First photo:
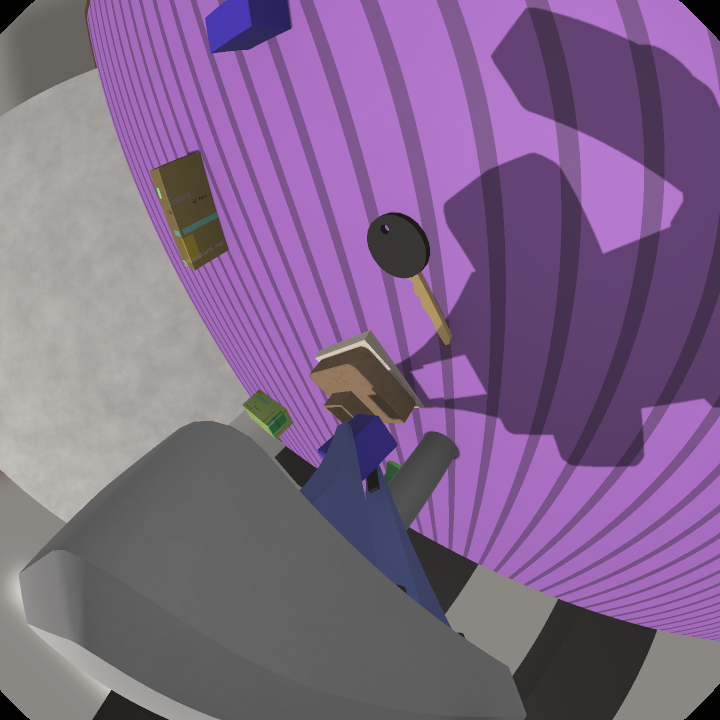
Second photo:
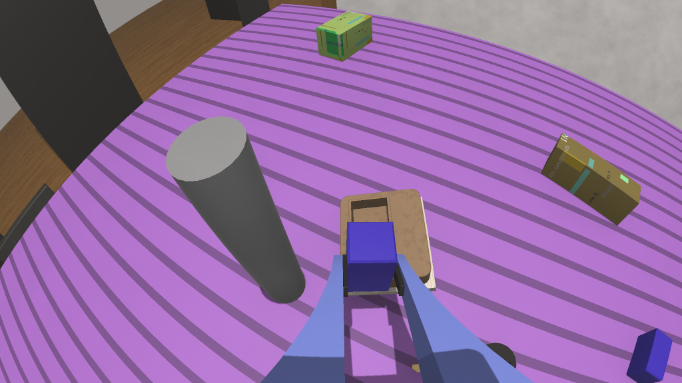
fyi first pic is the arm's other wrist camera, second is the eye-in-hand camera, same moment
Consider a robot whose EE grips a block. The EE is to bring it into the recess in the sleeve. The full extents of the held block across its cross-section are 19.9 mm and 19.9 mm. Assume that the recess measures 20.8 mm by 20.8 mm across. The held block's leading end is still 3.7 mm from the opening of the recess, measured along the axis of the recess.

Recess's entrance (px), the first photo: [344, 417]
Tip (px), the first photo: [378, 428]
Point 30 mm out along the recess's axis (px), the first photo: [316, 456]
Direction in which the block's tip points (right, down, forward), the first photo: [0.70, -0.57, 0.44]
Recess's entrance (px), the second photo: [369, 214]
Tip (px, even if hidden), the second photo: [366, 273]
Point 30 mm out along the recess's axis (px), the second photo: [362, 182]
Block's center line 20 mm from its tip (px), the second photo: [369, 253]
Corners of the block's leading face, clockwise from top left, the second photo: [347, 257], [383, 257], [386, 290], [348, 290]
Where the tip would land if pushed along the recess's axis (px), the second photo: [367, 276]
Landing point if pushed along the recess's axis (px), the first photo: [381, 422]
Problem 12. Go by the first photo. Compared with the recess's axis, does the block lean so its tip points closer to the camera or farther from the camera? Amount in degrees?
1.1 degrees farther
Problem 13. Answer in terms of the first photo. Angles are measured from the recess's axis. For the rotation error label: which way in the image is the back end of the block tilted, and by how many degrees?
Left, 11.8°
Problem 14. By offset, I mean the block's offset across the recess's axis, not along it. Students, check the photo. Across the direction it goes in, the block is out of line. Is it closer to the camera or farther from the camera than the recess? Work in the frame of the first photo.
Closer
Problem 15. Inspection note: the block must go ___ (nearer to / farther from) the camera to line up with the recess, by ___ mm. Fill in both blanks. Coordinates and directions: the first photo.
Farther from, 30.9 mm
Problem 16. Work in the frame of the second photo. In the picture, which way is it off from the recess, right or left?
left
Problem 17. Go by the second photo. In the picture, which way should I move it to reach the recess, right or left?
right
